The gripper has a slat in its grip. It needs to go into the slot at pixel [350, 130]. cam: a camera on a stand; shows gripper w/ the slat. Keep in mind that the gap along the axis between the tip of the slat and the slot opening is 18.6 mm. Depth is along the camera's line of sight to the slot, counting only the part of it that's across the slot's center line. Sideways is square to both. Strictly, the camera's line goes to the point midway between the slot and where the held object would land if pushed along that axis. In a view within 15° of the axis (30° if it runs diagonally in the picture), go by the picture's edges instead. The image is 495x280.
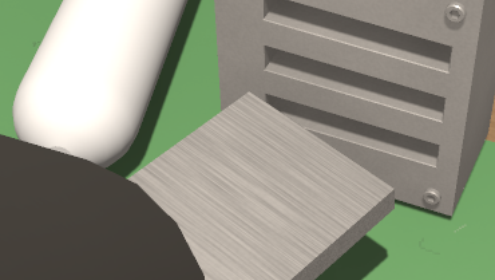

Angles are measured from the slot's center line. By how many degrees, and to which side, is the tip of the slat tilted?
18° to the right
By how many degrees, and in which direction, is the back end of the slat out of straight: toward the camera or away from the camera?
12°, away from the camera
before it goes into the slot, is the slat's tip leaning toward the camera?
yes
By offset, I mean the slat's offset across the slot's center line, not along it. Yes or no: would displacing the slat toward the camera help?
No
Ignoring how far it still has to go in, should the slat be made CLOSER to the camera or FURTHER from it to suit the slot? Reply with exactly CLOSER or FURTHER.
FURTHER
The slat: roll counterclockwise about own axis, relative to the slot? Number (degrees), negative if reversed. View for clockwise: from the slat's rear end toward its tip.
1
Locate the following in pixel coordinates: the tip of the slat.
[320, 148]
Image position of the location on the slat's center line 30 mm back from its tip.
[218, 229]
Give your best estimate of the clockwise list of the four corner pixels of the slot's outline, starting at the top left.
[265, 94], [438, 145], [436, 167], [265, 116]
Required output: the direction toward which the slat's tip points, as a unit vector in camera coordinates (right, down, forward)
[0.61, -0.56, 0.56]
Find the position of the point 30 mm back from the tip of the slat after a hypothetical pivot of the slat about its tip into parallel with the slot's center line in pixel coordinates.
[262, 244]
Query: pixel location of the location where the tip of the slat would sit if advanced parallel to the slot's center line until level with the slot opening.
[351, 96]
